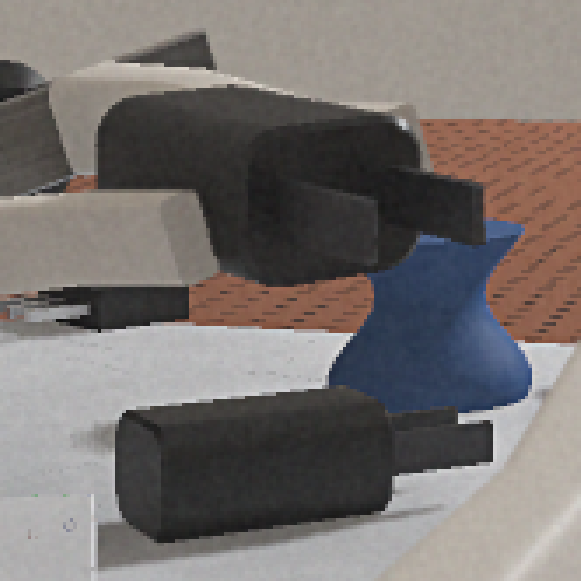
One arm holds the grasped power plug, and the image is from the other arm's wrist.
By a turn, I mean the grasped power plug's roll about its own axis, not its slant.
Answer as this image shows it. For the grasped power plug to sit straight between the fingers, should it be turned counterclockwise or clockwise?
counterclockwise
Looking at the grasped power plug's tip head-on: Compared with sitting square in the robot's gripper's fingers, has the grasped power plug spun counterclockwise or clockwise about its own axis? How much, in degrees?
clockwise, 13°
